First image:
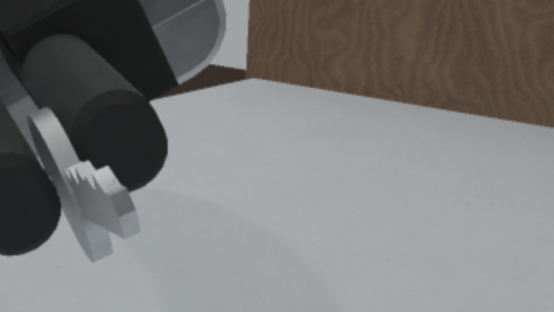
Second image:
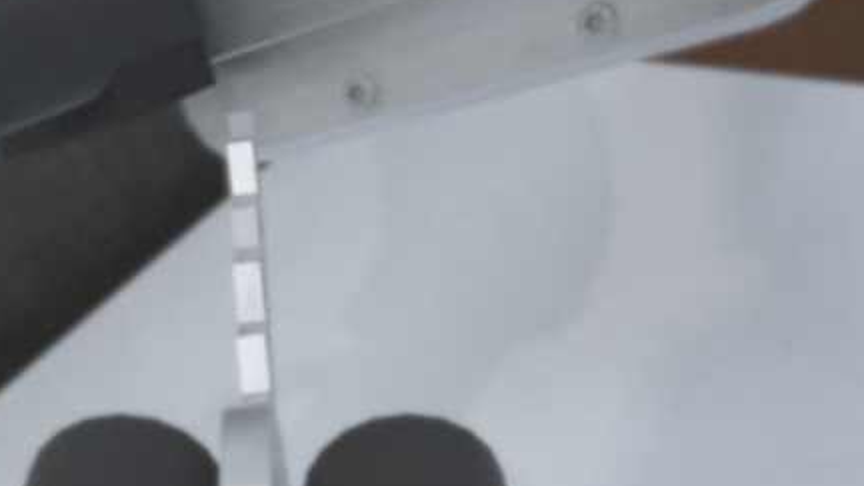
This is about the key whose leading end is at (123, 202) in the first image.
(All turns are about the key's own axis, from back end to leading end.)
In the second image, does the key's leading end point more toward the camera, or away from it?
Away
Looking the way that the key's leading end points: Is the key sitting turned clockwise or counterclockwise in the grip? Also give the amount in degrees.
Counterclockwise, 6°
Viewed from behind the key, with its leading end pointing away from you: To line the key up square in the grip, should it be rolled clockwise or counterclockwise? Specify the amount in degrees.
Clockwise, 6°
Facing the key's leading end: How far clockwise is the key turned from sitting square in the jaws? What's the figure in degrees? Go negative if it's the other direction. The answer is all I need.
6
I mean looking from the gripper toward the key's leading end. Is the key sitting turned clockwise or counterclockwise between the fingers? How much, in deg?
Counterclockwise, 6°
